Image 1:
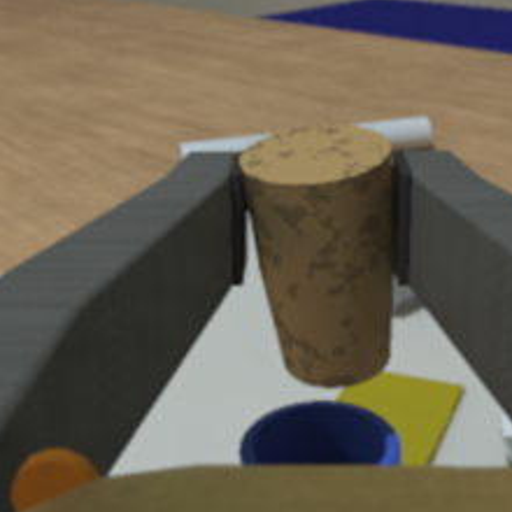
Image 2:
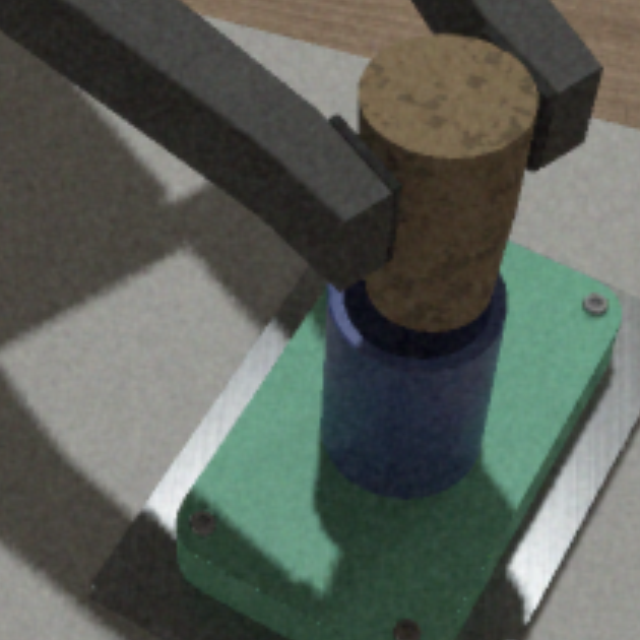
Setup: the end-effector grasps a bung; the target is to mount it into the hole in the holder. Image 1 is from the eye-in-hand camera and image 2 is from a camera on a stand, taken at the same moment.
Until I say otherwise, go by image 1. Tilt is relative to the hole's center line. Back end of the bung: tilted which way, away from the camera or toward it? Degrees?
Toward the camera, 5.4°
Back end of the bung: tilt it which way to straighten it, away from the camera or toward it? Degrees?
Away from the camera, 5.4°
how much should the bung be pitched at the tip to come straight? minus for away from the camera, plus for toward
+5.4°
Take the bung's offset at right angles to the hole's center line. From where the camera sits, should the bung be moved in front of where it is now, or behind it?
in front
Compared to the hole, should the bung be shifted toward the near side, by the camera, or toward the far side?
Toward the near side, 6.0 mm.
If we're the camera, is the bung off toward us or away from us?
away from us
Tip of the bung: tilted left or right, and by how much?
Right by 3.7°
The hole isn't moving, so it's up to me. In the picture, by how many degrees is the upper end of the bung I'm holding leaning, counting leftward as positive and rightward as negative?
3.7°
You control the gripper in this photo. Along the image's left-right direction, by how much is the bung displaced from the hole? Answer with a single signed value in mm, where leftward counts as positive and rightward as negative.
-3.7 mm
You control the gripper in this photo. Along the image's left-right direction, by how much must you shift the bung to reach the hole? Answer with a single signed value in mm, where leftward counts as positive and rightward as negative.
+3.7 mm
